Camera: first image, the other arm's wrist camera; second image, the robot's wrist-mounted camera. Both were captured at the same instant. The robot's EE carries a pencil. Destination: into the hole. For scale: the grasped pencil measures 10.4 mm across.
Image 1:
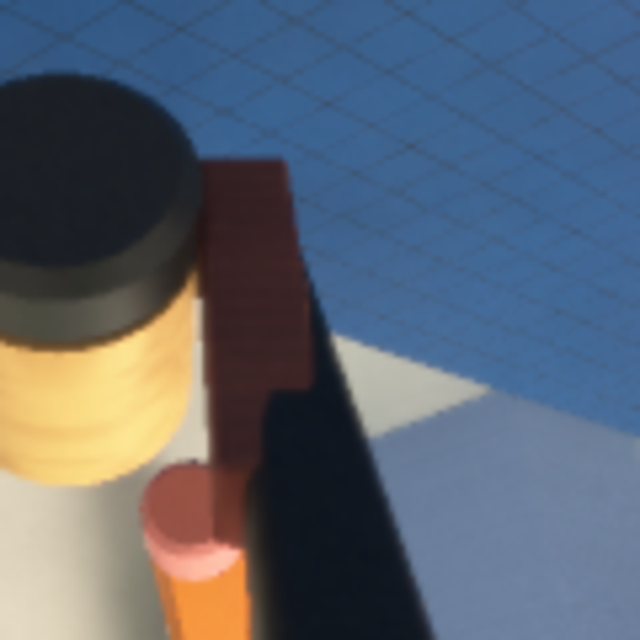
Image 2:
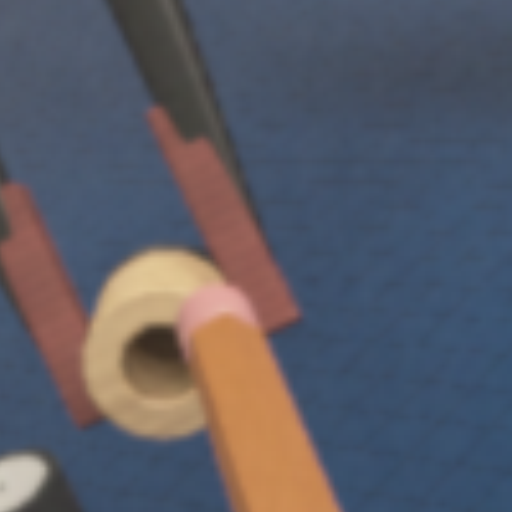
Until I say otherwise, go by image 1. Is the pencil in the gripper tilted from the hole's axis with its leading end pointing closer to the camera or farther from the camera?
closer

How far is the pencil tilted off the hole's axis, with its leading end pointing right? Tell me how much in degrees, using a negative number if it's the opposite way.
-4

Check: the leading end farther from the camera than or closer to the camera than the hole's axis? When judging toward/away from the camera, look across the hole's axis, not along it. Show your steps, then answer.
Image 1: leading end at (191, 505), hole at (68, 379)
Image 2: leading end at (213, 317), hole at (162, 364)
Let g be the gap along the axis, d the offset away from image 1's camera, and s the offset to the right in image 1
s ≈ 11.8 mm
In image 1 it looks 13.3 mm out along the axis: 0.52 g - 0.85 d + 0.06 s = 13.3
In image 2 it looks -7.1 mm out along the axis: 0.29 g + 0.78 d - 0.56 s = -7.1
Solving: g = 14.4 mm, d = -6.0 mm
=> closer
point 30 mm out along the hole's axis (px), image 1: (77, 520)
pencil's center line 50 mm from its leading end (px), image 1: (207, 621)
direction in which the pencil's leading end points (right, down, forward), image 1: [-0.03, -0.49, -0.87]
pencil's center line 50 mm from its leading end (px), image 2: (275, 486)
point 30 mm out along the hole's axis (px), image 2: (153, 432)
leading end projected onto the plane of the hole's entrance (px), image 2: (214, 291)
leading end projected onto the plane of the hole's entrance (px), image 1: (195, 435)
